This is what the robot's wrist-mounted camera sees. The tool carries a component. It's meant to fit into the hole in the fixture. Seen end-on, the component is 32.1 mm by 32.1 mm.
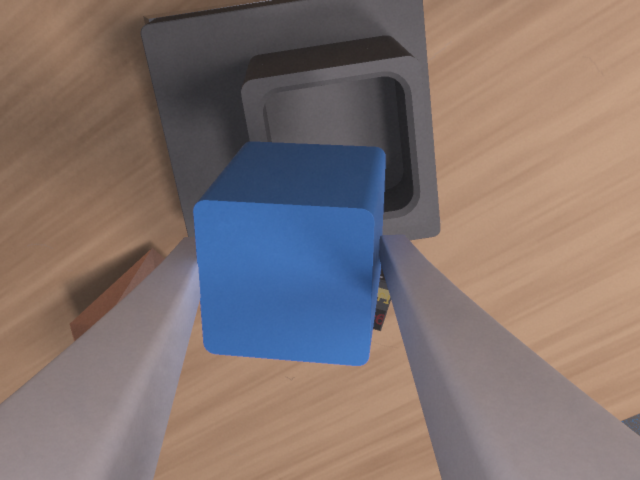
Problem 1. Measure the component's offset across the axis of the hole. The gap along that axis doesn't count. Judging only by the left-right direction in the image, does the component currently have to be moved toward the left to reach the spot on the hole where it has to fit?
No

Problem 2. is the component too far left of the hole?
yes

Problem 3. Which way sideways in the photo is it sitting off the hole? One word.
left

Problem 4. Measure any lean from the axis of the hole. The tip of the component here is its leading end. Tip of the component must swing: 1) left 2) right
1

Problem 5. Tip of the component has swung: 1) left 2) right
2

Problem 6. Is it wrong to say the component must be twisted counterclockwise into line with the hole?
No
